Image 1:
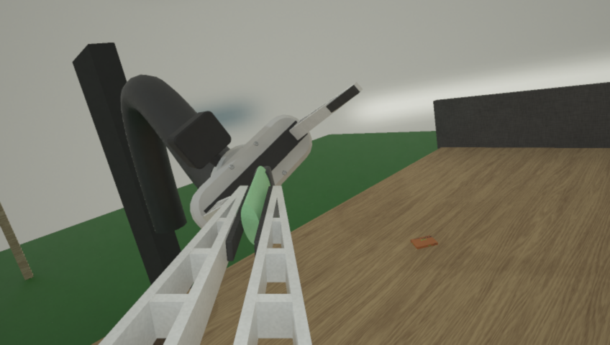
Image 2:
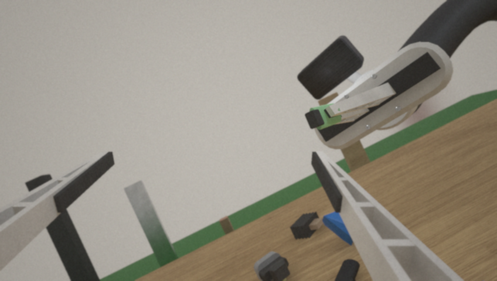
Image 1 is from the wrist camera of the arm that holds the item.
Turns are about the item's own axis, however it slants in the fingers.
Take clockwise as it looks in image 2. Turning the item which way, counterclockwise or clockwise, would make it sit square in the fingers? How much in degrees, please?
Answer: 11° counterclockwise
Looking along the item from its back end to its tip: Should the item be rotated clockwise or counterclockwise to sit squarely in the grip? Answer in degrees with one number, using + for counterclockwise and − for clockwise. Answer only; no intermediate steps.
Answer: -11
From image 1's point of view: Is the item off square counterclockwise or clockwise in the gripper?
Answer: Counterclockwise
